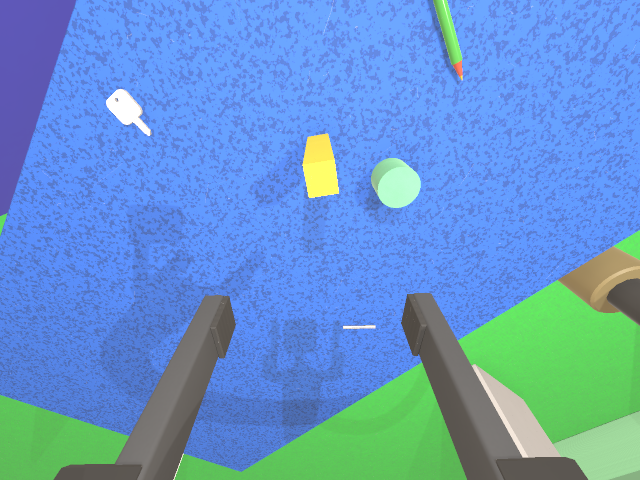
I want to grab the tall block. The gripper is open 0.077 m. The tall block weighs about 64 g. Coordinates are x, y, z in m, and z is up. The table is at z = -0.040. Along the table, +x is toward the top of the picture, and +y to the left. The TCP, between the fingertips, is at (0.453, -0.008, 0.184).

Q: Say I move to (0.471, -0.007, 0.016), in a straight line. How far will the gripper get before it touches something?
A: All the way

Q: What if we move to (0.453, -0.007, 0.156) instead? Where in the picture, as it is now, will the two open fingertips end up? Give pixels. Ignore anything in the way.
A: (245, 273) and (387, 272)

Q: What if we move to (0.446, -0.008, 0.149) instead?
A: (251, 275) and (384, 273)

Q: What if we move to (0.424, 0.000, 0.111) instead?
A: (256, 267) and (360, 266)
